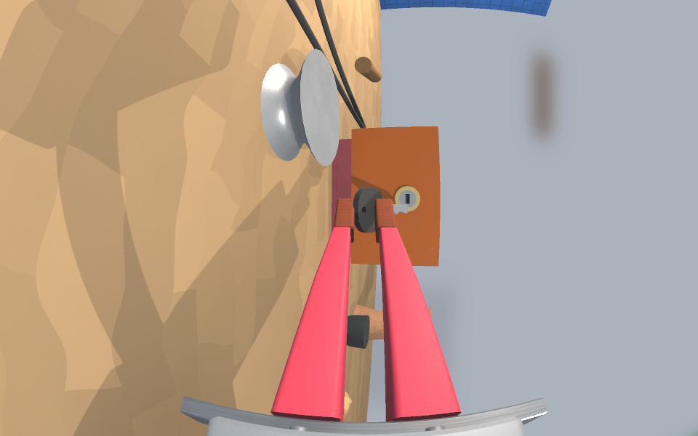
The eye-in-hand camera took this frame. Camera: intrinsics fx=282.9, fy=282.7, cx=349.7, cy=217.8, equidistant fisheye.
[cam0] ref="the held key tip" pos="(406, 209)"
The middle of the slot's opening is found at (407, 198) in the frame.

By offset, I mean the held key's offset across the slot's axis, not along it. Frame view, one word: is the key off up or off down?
down
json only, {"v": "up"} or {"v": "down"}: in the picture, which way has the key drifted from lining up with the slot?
{"v": "down"}
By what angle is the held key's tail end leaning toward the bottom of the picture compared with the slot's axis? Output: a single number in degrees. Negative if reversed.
1
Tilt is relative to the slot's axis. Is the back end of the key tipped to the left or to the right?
left
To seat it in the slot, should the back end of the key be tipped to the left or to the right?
right
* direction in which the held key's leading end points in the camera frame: [0.63, -0.04, 0.78]
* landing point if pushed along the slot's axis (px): (407, 209)
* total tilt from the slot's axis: 25°
